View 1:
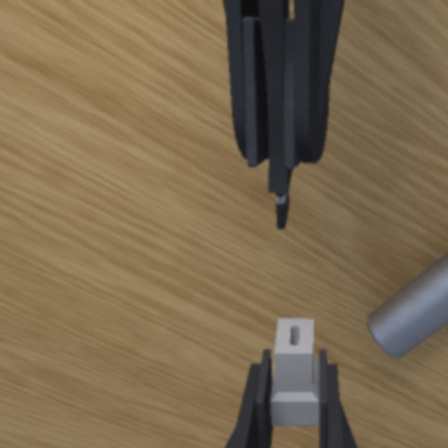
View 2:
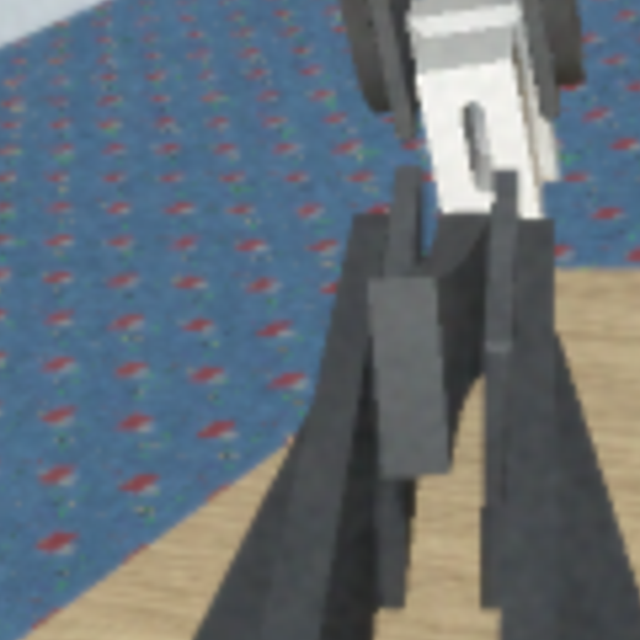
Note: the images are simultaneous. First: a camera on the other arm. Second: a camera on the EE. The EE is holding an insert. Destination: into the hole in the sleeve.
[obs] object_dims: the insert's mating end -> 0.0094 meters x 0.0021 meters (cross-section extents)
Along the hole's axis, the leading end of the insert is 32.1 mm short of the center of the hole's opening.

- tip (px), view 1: (283, 217)
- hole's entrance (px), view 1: (294, 335)
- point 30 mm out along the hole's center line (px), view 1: (291, 225)
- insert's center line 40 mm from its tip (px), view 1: (276, 35)
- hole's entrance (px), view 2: (478, 148)
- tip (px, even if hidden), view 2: (486, 271)
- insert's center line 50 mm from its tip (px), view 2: (409, 376)
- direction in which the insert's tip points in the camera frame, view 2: [0.06, -0.14, 0.99]
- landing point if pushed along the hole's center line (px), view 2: (497, 141)
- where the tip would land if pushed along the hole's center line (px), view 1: (287, 336)

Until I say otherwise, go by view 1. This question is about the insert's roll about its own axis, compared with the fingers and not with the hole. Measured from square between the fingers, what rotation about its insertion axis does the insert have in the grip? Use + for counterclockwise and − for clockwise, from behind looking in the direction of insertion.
5°

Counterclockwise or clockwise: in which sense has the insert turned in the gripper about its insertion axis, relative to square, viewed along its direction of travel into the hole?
Counterclockwise

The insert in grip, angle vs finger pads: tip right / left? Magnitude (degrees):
left, 4°

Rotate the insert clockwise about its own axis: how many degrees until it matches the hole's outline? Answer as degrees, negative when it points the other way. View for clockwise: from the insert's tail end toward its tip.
-4

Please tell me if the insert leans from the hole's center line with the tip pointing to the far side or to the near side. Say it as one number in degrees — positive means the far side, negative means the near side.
16

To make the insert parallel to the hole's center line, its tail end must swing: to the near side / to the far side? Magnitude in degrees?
far side, 16°

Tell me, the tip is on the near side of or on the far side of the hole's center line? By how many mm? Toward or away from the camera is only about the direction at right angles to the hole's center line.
near side, 0.3 mm
